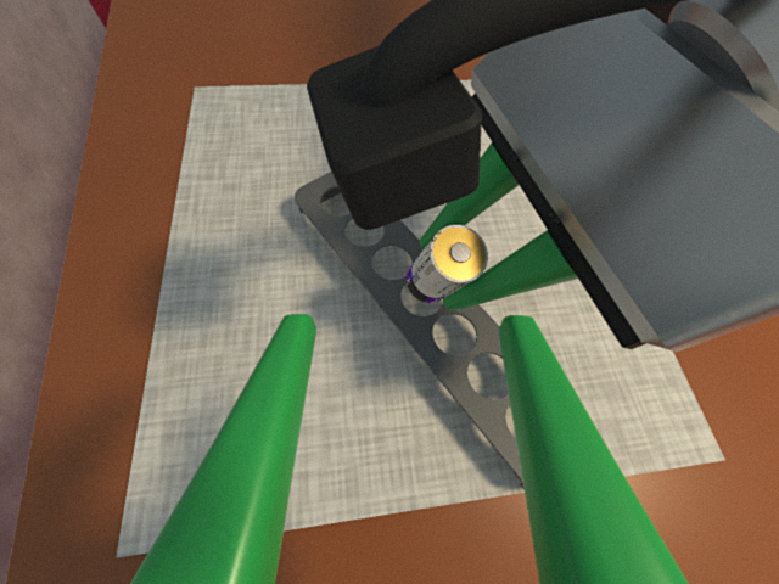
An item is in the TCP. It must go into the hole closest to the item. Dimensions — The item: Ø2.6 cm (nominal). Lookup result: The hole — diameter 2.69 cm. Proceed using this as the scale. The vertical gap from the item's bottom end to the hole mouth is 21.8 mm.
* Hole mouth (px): [422, 296]
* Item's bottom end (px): [428, 280]
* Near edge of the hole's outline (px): [415, 314]
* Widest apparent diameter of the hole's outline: 43 px
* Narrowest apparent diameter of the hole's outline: 38 px
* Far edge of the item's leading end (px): [436, 260]
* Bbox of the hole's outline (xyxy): [400, 277, 443, 316]
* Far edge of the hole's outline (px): [428, 278]
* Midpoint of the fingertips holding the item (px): [436, 274]
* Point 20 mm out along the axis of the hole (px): [427, 281]
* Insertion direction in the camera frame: [-0.06, 0.42, 0.90]
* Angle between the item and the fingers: 43.0°
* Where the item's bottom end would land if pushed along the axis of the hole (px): [422, 296]
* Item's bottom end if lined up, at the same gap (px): [427, 280]
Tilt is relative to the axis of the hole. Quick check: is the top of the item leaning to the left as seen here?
No.
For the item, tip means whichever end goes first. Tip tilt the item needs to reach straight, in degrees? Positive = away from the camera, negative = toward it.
-10.6°
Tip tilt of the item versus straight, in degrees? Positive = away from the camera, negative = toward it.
+10.6°
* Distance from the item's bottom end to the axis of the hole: 0.3 mm
